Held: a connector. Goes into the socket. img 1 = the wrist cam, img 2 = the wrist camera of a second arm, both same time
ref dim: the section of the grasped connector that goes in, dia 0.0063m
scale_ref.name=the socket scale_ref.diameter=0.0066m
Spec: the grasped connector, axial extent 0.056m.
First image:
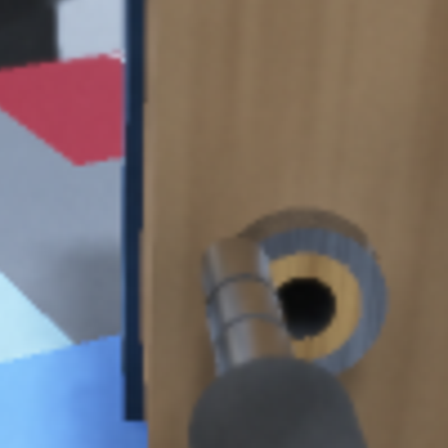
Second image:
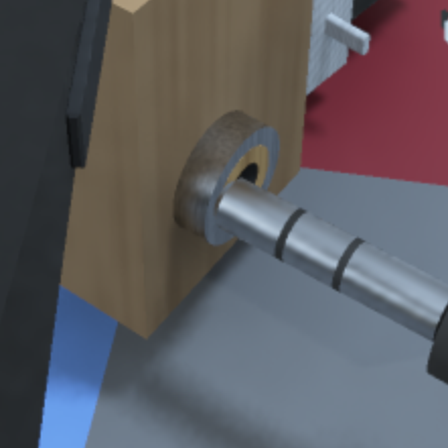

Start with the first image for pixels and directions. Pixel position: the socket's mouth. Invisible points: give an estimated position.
[302, 308]
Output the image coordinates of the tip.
[232, 264]
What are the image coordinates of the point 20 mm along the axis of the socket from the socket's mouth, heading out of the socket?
[328, 413]
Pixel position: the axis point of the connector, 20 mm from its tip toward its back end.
[256, 367]
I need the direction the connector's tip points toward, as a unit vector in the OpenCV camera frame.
[-0.02, -0.59, 0.81]
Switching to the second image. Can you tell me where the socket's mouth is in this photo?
[243, 186]
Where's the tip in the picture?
[224, 199]
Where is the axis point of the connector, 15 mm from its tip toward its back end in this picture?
[334, 257]
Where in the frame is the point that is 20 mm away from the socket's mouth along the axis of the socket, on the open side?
[382, 262]
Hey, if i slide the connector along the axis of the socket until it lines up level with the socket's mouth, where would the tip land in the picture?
[209, 191]
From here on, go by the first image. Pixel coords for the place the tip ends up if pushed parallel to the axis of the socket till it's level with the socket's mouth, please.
[230, 254]
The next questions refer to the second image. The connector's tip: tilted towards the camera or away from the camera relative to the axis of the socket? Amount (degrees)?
0.9° towards
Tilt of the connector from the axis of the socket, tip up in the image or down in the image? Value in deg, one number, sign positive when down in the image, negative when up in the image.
+1.2
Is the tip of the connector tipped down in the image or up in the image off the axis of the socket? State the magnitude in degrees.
1.2° down
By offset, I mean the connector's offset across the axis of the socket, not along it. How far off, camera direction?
8.6 mm too close to the camera.
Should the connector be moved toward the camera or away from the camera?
away from the camera
